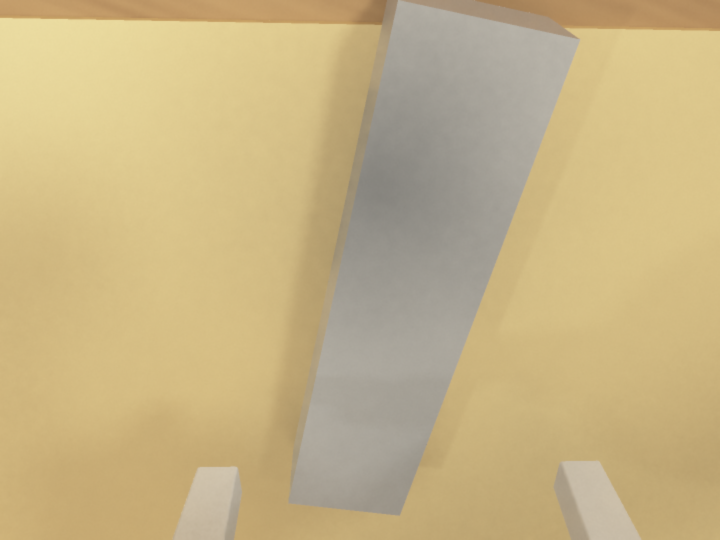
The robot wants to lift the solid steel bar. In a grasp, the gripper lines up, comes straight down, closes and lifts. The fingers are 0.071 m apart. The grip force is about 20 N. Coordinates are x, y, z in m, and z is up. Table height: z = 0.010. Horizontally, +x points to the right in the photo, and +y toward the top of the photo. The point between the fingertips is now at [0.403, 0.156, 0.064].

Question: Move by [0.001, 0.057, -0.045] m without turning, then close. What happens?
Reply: It swings in the fingers, since they grip too far from its center of mass.
